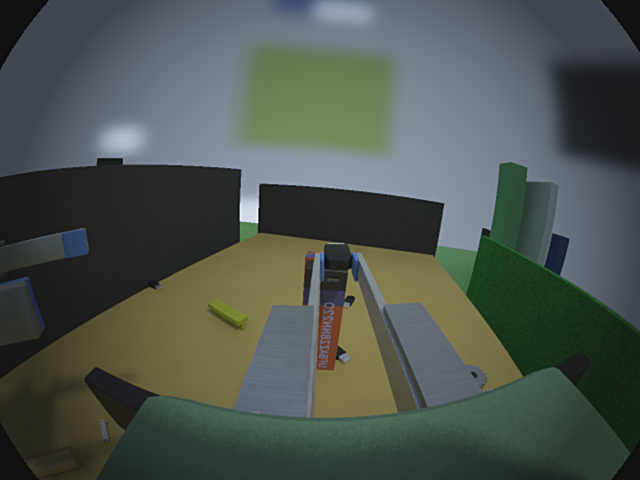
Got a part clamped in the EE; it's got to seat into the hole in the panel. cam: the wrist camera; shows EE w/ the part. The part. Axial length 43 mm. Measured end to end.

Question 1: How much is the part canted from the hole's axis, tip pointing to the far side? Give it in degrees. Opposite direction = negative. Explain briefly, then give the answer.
Tip at (335, 245)
30 mm back along its center line: (337, 258)
If it were straight, that would be at (336, 258)
The difference has a component of 0.1 px to the far side
At about 1.54 px/mm, that's 0.1 / 1.54 = 0.1 mm
Its back end leans asin(0.1 / 30) = 0° that way
=> 0
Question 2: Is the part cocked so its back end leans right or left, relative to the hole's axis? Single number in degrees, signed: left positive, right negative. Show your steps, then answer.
Tip at (335, 245)
30 mm back along its center line: (337, 258)
If it were straight, that would be at (336, 258)
The difference has a component of 1.1 px right
At about 1.62 px/mm, that's 1.1 / 1.62 = 0.7 mm
Its back end leans asin(0.7 / 30) = 1° that way, so its tip points left
=> -1
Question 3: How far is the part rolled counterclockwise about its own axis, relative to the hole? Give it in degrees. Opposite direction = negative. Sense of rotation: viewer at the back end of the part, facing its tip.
+5
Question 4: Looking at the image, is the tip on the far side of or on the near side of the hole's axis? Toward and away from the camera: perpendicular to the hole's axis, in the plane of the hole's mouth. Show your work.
Tip at (335, 245), hole at (333, 279)
Gap along the axis ≈ 21.4 mm
Pushed straight in, it lands at (335, 238)
Its miss has a component of 40.2 px to the near side
Scale that way ≈ 1.11 px/mm
Offset = 40.2 / 1.11 = 36.2 mm
=> Near side
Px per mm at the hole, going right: 1.1
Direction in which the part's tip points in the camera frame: [0.00, -0.27, 0.96]
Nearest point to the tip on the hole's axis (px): (334, 289)
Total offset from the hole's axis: 36.4 mm
